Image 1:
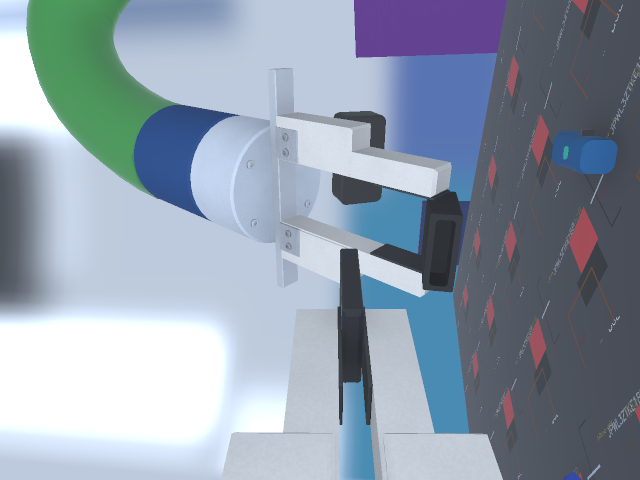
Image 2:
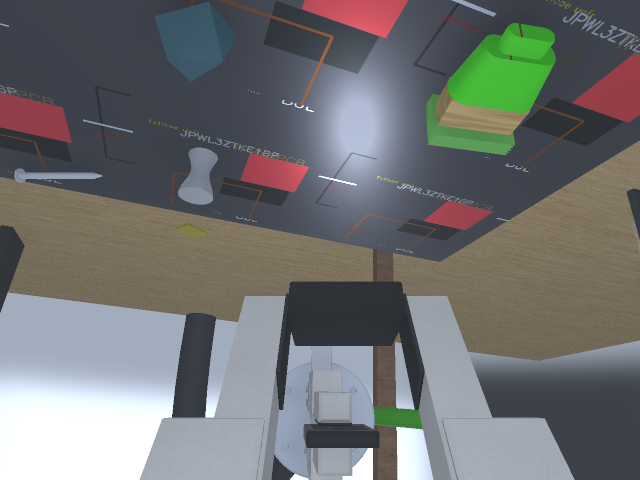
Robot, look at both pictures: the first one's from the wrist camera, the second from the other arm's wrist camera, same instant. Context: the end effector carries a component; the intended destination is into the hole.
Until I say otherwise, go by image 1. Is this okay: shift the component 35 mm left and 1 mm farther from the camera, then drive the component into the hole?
Not yet. That move goes the wrong way. Tilt the component's back end 8.9° left and 4.8° closer to the camera, pivoting on its leading end. Shift the component 35 mm right and 1 mm farther from the camera. Then slide it straight in.
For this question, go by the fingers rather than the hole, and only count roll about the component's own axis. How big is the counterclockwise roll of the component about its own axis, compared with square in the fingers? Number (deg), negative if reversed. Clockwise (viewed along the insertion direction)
0.0
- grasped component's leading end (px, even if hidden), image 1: (348, 280)
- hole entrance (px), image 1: (442, 254)
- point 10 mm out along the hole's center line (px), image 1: (443, 265)
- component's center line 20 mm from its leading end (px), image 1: (350, 315)
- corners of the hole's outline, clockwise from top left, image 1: (436, 219), (456, 221), (447, 286), (428, 285)
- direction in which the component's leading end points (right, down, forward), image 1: [0.01, -0.48, 0.88]
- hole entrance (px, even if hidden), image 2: (343, 328)
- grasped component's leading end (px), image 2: (343, 439)
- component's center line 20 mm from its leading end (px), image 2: (338, 434)
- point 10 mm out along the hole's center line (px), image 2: (342, 336)
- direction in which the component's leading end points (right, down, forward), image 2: [0.08, -0.32, -0.94]
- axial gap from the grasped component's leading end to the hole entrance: 28 mm
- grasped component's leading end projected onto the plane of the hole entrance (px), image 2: (346, 434)
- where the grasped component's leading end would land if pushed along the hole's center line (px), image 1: (356, 246)
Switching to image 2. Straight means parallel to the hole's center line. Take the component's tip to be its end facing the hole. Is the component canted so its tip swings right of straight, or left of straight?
Right
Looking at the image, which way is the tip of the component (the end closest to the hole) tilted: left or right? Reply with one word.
right
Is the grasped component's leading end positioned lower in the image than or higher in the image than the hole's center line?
lower
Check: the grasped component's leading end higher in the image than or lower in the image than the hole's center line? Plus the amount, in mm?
35 mm lower
